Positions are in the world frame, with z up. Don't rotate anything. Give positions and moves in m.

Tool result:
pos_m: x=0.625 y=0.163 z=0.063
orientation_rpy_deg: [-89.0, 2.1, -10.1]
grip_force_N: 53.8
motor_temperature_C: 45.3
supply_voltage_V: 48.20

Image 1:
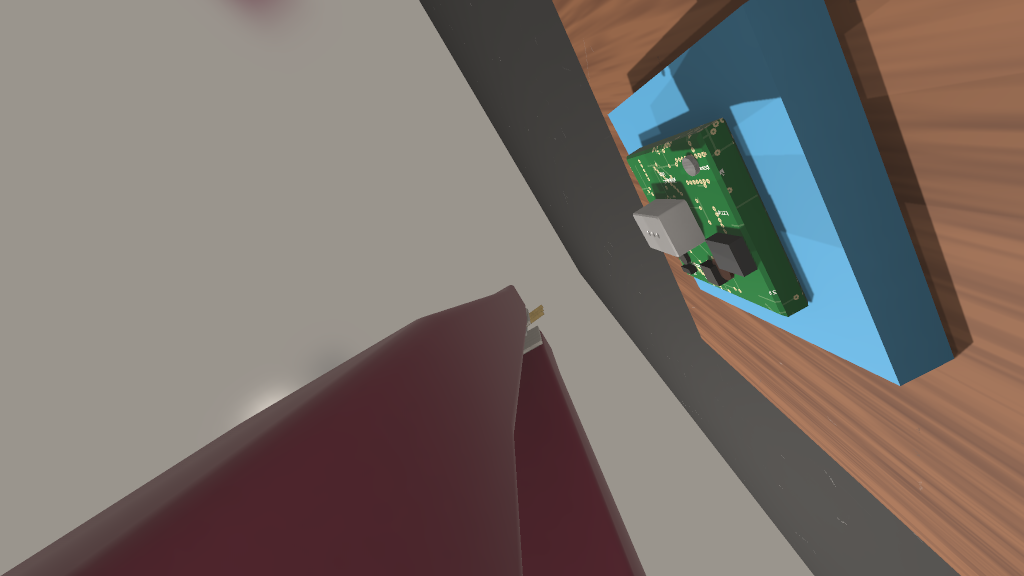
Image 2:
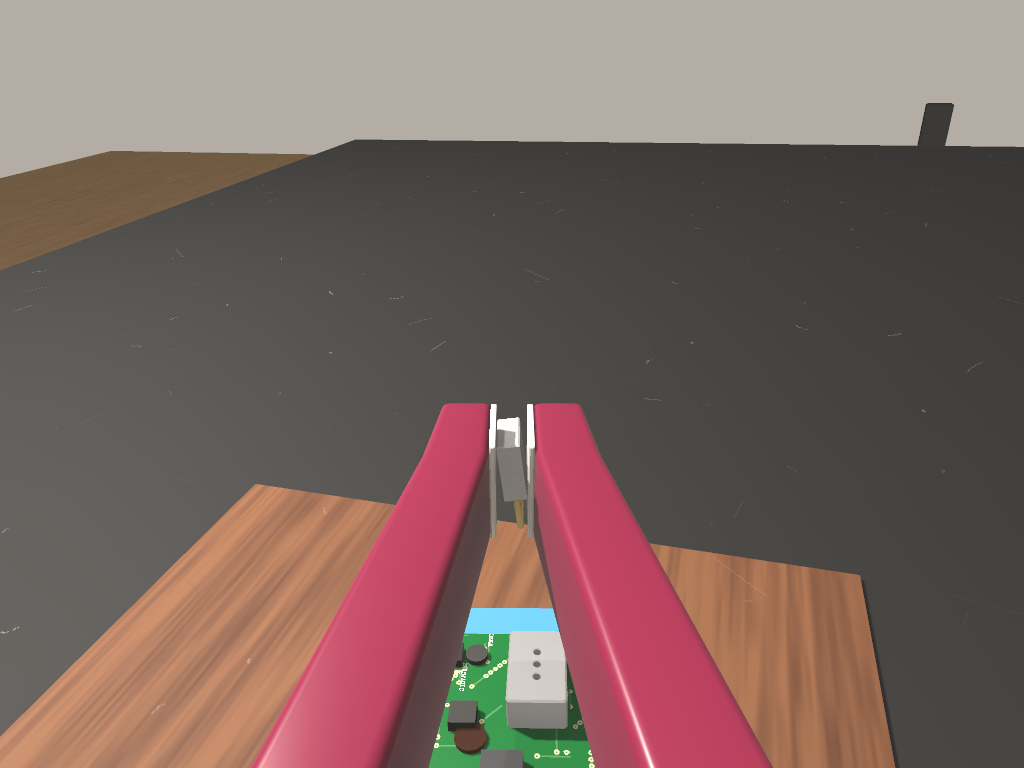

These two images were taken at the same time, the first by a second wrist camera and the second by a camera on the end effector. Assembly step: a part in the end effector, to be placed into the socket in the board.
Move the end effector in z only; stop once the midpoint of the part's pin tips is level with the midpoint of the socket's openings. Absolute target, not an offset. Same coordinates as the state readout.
x=0.625 y=0.163 z=0.023

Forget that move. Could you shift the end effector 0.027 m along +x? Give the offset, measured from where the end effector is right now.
x=0.027 y=0.000 z=0.000
